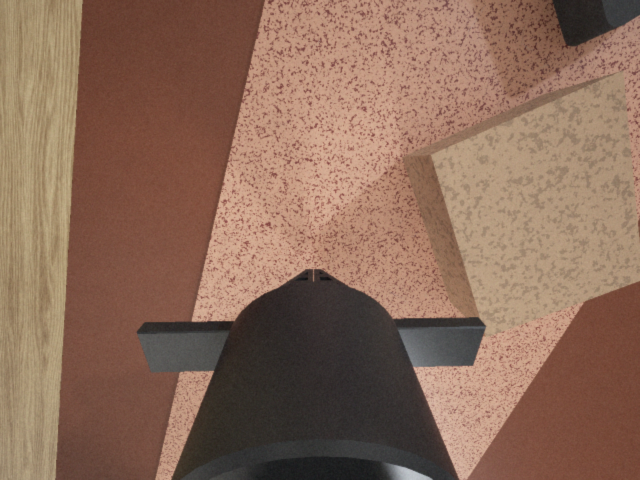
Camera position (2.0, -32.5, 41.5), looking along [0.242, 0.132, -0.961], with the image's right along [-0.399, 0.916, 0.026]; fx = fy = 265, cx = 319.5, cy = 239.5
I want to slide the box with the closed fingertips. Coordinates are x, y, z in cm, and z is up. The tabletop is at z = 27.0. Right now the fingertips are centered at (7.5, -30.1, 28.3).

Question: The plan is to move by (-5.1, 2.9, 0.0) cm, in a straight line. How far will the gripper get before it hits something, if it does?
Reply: About 5.3 cm

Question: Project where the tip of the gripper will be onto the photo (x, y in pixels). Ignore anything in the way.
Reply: (405, 215)

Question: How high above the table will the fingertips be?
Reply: 1.3 cm

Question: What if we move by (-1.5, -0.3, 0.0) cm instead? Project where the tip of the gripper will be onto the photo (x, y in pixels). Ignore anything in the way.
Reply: (319, 253)

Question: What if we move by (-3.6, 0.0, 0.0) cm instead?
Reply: (341, 219)

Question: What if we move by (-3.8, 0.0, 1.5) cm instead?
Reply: (347, 223)
